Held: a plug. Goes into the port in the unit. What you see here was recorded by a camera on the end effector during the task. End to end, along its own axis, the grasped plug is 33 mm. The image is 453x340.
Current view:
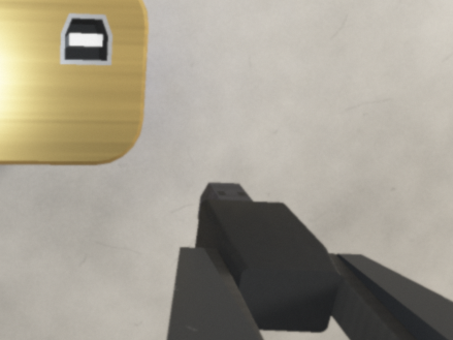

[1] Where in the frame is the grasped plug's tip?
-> (220, 200)
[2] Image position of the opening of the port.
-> (86, 39)
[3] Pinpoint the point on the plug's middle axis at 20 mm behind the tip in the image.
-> (253, 251)
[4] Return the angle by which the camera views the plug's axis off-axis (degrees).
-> 26.5 degrees
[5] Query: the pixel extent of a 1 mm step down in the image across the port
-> 5.4
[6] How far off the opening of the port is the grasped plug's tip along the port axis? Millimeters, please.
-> Unclear from nearly end-on: about 8 to 20 mm. A look from the side would settle it.
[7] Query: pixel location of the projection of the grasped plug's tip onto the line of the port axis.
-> (94, 35)
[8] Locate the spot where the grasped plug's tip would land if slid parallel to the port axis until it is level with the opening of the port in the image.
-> (199, 186)
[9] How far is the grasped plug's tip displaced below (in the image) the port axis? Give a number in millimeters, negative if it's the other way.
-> +29.5
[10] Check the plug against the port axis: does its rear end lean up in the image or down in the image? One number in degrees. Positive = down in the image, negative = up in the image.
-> +7.8
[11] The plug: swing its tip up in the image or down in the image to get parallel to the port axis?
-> Down
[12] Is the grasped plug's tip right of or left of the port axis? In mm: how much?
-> Right, 24.1 mm
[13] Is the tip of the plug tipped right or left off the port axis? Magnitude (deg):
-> Right, 7.0 degrees
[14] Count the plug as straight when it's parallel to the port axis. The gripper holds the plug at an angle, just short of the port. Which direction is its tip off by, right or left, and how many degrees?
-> Right, 7.0 degrees
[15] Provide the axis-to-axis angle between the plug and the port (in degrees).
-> 10.5 degrees
